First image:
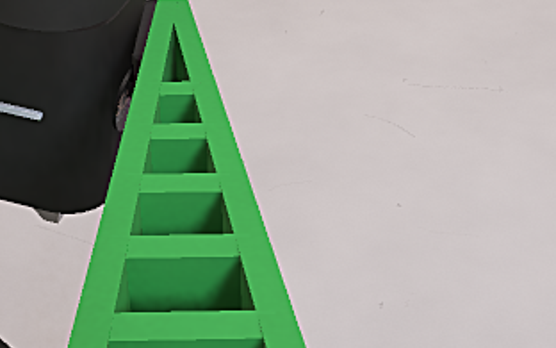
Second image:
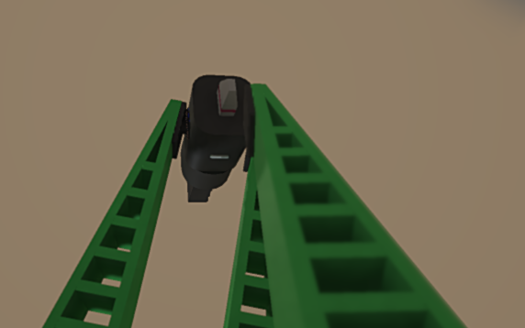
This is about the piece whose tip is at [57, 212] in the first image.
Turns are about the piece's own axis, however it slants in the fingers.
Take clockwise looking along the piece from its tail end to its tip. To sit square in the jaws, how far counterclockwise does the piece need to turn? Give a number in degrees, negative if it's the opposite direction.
14
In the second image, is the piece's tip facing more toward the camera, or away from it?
toward
